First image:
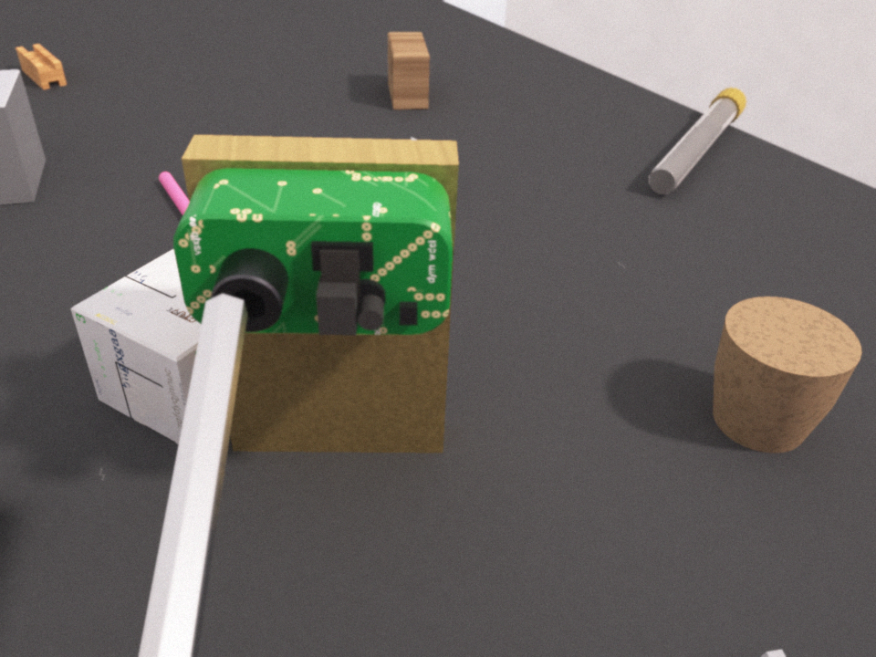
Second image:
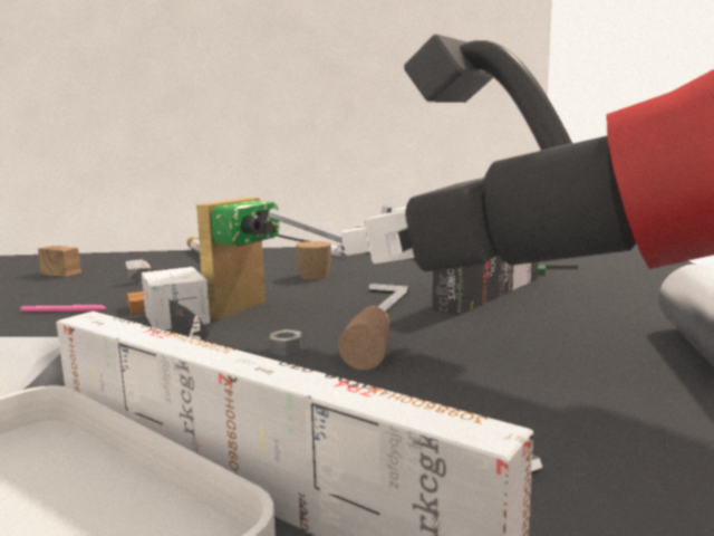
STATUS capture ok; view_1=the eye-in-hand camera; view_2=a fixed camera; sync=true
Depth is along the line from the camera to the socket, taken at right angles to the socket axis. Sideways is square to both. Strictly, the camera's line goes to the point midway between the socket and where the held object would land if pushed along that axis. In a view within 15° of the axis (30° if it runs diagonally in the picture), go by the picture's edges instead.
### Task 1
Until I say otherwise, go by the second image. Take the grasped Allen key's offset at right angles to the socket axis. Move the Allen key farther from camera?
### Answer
Yes
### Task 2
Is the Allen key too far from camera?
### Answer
No
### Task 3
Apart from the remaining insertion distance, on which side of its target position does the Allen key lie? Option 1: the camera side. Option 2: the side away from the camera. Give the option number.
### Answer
1
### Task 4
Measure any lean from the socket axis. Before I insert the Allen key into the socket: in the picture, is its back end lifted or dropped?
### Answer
Dropped
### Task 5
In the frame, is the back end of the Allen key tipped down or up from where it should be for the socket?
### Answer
down
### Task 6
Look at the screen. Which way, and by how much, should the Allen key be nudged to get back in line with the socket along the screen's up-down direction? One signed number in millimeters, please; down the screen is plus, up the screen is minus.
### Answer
+7.8 mm
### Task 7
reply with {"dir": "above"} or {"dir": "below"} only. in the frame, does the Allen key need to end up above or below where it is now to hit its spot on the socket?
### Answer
{"dir": "below"}
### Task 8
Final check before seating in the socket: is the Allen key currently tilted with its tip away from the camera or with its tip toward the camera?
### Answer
It is tilted with its tip 4° toward the camera.
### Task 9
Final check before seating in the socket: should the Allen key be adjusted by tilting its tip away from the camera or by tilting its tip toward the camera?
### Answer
It should be adjusted by tilting its tip 4° away from the camera.
